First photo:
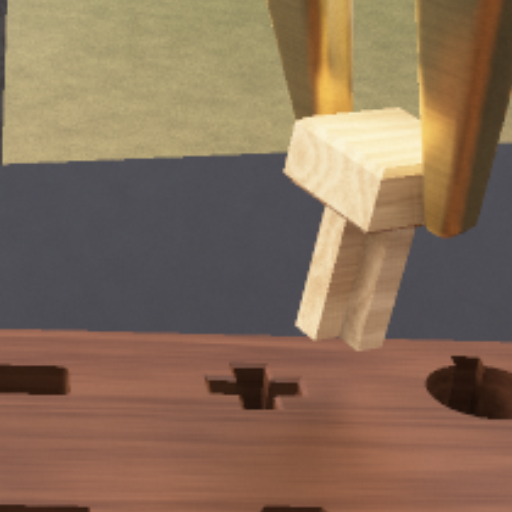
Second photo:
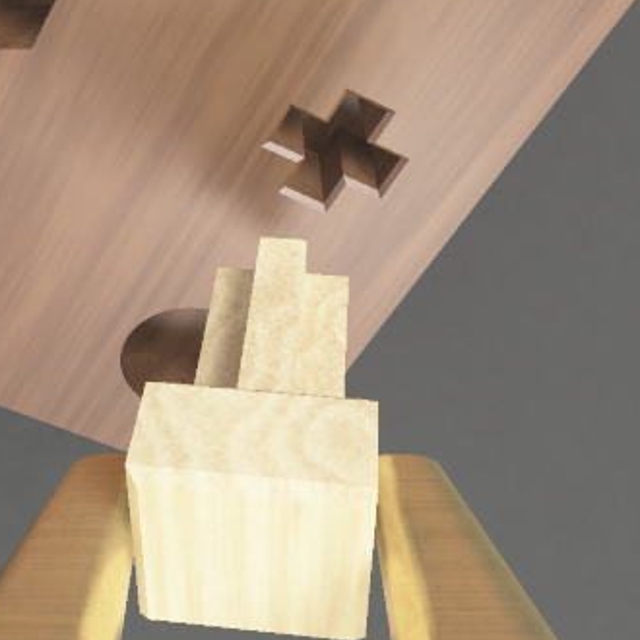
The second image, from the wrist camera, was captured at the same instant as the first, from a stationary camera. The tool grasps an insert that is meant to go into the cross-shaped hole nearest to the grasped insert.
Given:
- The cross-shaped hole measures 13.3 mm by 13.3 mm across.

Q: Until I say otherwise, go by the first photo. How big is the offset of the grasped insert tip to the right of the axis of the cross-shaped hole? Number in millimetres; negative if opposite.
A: 11

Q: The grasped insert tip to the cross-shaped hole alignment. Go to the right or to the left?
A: left

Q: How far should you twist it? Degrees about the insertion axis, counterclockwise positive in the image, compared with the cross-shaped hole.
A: -28.2

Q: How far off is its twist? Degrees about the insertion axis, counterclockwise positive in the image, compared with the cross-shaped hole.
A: +28.2

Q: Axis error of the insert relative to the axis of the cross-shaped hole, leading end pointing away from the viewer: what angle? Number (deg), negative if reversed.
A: 3.0

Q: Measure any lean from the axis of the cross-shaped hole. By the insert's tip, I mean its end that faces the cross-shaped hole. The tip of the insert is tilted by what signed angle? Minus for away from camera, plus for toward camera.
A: -3.0°

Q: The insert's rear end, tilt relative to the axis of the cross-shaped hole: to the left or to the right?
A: right
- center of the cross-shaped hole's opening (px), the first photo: [255, 385]
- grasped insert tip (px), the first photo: [340, 326]
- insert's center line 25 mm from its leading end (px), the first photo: [384, 165]
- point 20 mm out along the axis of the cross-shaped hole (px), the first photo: [270, 258]
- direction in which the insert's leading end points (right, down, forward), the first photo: [-0.13, 0.85, 0.52]
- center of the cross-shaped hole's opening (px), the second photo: [335, 152]
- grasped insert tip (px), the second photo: [282, 288]
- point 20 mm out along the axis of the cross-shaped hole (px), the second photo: [352, 281]
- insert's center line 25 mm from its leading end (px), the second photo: [255, 515]
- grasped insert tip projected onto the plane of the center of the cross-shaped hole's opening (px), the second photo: [280, 225]
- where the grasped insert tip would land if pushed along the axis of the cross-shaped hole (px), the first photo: [331, 389]

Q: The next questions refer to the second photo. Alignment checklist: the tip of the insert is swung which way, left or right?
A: right
